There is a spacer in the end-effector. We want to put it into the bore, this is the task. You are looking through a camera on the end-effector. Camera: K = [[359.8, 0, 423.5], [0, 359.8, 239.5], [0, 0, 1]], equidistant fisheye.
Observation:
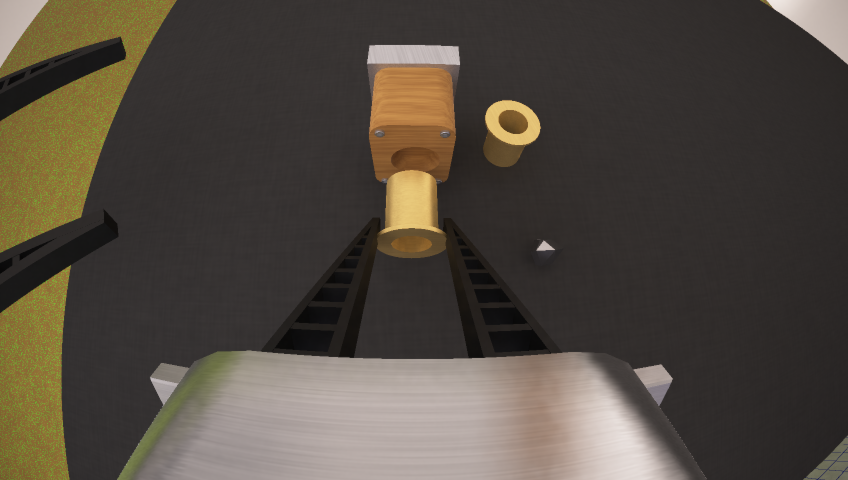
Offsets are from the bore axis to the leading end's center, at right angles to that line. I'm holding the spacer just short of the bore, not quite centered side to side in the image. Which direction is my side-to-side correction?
Rightward.

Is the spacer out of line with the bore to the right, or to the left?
left

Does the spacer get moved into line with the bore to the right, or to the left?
right

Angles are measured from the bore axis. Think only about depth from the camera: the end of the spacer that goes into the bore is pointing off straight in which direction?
Away from the camera

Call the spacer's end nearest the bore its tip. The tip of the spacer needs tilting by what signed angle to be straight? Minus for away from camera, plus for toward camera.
+5.7°
